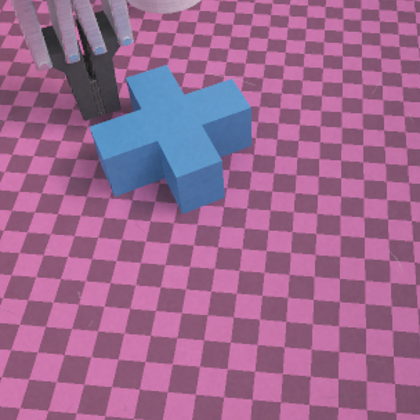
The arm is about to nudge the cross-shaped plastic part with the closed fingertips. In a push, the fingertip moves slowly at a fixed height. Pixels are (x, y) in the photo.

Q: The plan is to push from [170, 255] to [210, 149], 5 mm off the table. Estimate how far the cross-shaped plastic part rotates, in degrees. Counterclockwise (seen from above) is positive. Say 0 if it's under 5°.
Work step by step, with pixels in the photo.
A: In the photo, it goes mostly up.
The center of mass is at [174, 136]. Projected to the push's height, it's at [176, 149].
The push's line passes right of the center of mass.
Pushing up, right of the center of mass, turns it counterclockwise.
Answer: 39
